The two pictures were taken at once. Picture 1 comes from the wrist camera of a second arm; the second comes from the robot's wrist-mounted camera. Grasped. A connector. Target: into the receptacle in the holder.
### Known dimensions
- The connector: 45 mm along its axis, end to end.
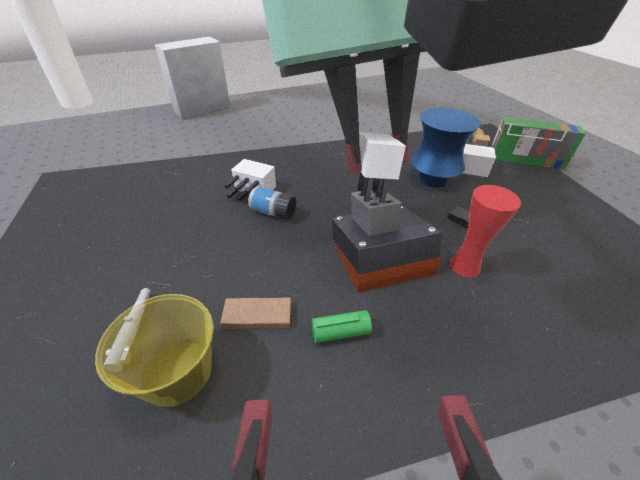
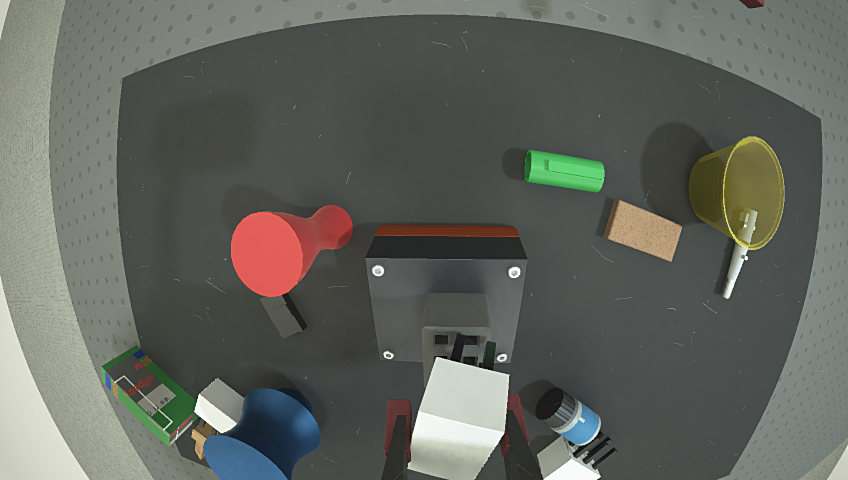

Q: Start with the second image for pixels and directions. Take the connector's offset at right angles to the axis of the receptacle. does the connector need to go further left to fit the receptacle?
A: yes
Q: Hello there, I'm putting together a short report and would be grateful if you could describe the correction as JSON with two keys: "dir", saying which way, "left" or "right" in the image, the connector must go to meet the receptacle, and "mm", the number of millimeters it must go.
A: {"dir": "left", "mm": 5.4}
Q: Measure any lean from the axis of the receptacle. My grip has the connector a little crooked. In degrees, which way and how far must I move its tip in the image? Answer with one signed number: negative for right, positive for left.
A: 9.0°
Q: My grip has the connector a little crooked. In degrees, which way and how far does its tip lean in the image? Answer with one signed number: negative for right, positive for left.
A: -9.0°
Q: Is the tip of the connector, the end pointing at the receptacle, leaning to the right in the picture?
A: Yes
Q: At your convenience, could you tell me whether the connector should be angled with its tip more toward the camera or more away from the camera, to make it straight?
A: Toward
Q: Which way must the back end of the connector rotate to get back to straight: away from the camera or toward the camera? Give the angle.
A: Away from the camera, 3.9°
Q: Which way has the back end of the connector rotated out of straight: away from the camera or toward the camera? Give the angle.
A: Toward the camera, 3.9°
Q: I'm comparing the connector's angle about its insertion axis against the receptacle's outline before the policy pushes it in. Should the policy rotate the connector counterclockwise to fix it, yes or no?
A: Yes.
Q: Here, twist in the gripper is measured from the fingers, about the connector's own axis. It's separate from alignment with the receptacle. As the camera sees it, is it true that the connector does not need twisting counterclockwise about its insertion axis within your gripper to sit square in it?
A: No
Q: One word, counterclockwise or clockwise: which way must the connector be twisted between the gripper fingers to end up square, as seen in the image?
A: counterclockwise
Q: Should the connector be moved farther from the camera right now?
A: Yes
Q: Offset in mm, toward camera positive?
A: 2.9 mm
